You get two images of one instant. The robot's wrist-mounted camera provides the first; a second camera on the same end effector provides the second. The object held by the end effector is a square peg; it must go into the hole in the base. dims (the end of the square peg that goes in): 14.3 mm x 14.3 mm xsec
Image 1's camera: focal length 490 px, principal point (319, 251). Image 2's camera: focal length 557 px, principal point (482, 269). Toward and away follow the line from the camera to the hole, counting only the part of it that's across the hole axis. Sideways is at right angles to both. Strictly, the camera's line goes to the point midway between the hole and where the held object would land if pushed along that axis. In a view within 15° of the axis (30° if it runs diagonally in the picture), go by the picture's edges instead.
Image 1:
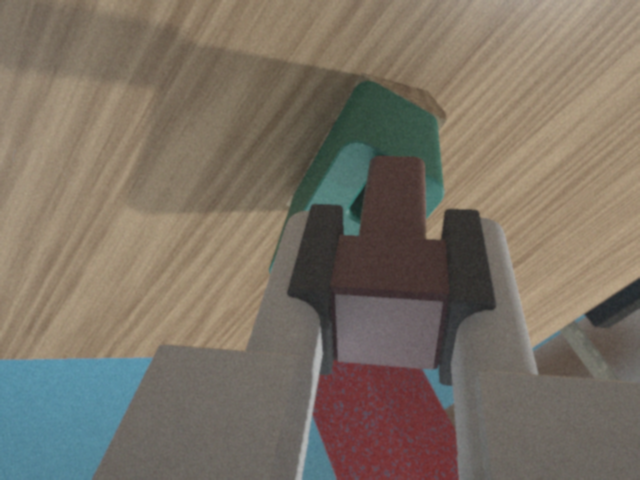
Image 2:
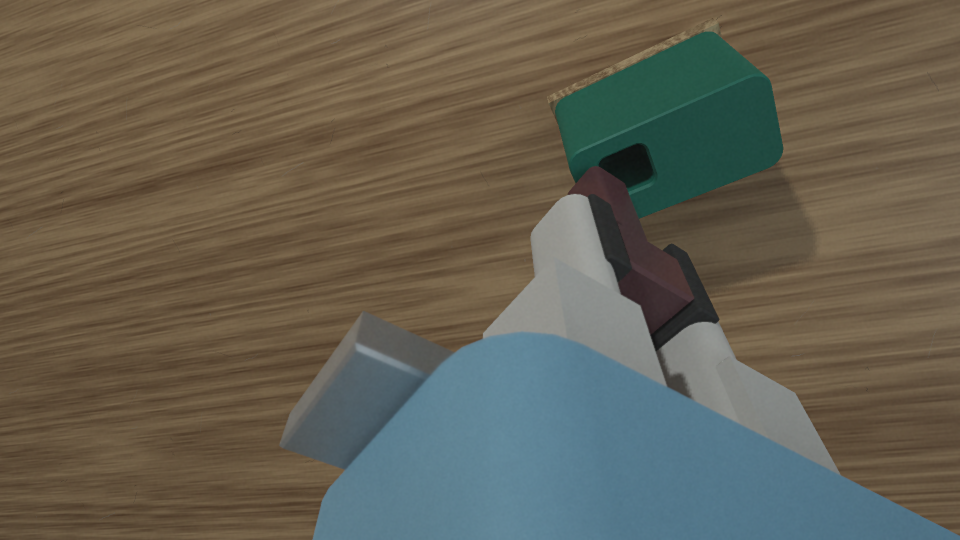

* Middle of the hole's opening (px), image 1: (380, 208)
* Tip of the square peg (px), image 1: (395, 180)
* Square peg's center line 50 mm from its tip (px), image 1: (387, 320)
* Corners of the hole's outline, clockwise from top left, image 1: (370, 177), (416, 201), (388, 236), (345, 214)
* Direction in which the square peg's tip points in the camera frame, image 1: [0.15, -0.63, 0.76]
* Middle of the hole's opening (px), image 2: (627, 172)
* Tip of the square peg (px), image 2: (596, 192)
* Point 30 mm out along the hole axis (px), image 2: (650, 227)
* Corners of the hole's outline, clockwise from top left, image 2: (596, 162), (643, 142), (657, 181), (611, 200)
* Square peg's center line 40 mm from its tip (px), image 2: (621, 274)
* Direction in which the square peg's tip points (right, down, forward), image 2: [0.00, -0.62, 0.78]
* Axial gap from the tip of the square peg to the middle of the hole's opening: 1.5 mm
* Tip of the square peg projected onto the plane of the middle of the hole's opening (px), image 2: (595, 189)
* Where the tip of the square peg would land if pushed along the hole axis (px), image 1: (395, 177)

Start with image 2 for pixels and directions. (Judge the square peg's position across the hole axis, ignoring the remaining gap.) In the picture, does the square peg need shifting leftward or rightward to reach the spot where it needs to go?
It needs shifting rightward.

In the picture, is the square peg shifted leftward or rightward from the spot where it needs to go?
It's shifted leftward.

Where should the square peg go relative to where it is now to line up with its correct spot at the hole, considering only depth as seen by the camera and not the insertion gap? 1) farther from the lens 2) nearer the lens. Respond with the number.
2

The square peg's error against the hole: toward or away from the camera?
Away

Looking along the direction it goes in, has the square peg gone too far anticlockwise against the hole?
Yes

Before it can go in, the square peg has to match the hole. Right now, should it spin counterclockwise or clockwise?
clockwise
